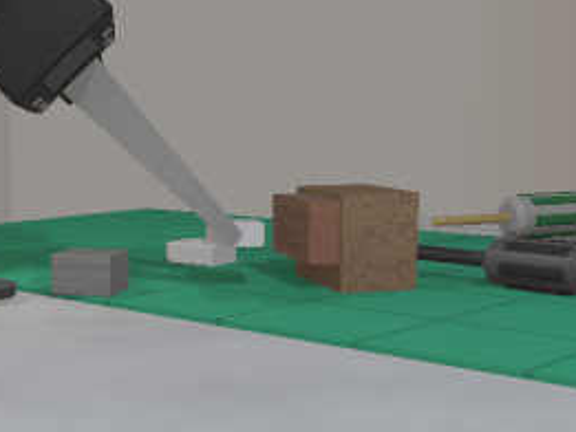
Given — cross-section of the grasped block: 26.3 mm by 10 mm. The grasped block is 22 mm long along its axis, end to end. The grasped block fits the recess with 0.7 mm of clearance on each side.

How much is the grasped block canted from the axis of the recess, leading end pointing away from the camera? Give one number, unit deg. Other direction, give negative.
-12
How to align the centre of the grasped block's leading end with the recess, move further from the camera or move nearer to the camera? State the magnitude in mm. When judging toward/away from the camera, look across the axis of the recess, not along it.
Unclear from this view: probably between 8.0 mm nearer and 4.0 mm further. I'd look again from closer, or from another side.
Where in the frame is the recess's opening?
(288, 231)
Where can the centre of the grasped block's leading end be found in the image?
(260, 232)
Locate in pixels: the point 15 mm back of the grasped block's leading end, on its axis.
(225, 232)
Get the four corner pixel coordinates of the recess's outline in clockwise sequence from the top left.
(277, 214), (300, 221), (299, 249), (277, 241)
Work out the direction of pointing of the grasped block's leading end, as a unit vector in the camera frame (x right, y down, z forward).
[1.00, 0.00, -0.01]
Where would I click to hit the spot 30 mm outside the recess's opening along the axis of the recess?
(219, 234)
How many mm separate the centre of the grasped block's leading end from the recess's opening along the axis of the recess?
12.1 mm
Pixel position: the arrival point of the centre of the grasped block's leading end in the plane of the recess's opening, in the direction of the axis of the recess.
(288, 231)
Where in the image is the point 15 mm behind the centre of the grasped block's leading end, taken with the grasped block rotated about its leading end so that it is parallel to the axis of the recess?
(226, 234)
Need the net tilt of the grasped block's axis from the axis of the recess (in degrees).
12
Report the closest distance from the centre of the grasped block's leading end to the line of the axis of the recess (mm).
0.1
